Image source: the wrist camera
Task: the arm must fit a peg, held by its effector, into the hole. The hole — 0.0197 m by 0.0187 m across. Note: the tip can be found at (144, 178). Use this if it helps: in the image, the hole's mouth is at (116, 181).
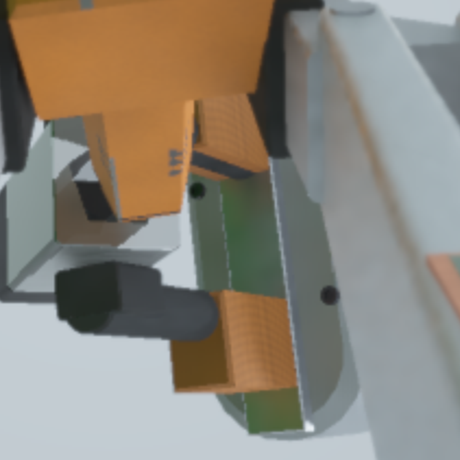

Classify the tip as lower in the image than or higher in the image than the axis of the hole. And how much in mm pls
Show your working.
Tip at (144, 178), hole at (116, 181)
Gap along the axis ≈ 14.0 mm
Pushed straight in, it lands at (121, 199)
Its miss has a component of 17.4 px toward the bottom of the picture
Scale that way ≈ 4.84 px/mm
Offset = 17.4 / 4.84 = 3.6 mm
So: 3.6 mm lower
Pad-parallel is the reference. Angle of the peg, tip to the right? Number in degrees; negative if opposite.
0
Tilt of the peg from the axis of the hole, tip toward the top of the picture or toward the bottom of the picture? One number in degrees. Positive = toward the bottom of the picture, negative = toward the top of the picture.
0
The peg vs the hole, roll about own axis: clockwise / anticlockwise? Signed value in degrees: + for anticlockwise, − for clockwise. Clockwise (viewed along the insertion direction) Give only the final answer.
5
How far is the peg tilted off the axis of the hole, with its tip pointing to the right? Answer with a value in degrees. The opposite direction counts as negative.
20
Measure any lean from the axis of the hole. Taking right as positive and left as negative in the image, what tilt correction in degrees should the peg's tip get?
-20°
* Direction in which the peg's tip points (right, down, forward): [0.05, 0.38, 0.92]
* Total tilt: 20°
